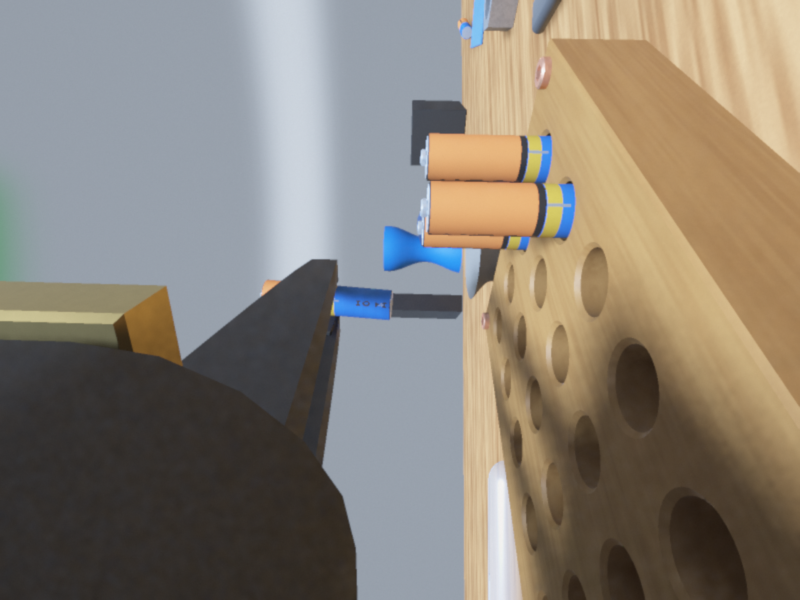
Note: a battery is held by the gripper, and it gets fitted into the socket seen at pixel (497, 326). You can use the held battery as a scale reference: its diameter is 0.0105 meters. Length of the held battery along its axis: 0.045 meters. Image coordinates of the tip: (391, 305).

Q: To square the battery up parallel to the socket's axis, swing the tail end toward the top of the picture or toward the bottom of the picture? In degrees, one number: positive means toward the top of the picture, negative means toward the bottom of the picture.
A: -3.3

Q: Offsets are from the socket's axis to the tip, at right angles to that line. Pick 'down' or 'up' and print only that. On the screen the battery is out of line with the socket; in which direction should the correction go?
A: down

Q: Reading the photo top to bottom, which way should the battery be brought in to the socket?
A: Toward the bottom

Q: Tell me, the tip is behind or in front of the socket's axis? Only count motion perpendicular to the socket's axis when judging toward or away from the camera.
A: behind

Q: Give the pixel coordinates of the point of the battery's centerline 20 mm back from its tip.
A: (334, 300)

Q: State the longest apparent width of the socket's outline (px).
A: 35

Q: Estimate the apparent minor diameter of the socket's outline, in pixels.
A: 7

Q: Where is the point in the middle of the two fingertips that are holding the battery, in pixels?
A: (327, 294)

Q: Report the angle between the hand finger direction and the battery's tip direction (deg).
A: 92.3

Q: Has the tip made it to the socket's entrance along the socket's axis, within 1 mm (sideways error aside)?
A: no

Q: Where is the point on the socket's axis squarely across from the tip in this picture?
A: (390, 323)

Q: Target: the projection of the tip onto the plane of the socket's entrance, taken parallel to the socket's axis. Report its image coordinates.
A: (495, 308)

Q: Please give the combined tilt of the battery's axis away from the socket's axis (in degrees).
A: 3.5
